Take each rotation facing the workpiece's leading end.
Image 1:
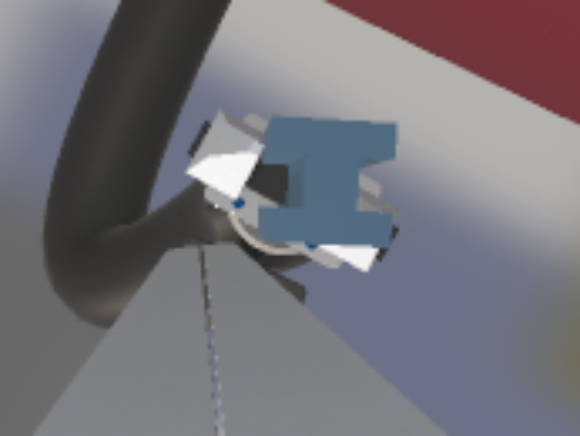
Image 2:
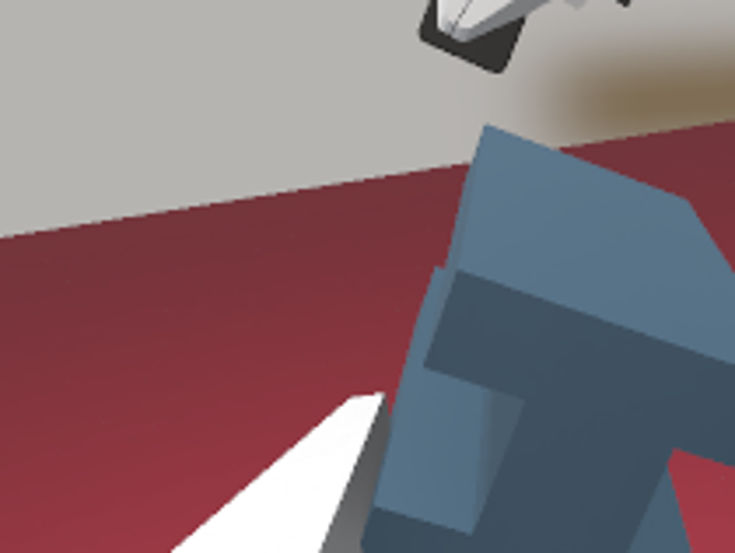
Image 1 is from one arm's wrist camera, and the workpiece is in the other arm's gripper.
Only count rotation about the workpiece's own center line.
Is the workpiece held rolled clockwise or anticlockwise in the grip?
Anticlockwise
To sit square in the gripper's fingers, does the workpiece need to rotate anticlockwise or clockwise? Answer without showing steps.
Clockwise
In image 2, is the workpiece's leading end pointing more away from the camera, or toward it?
Away
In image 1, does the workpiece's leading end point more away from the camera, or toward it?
Toward
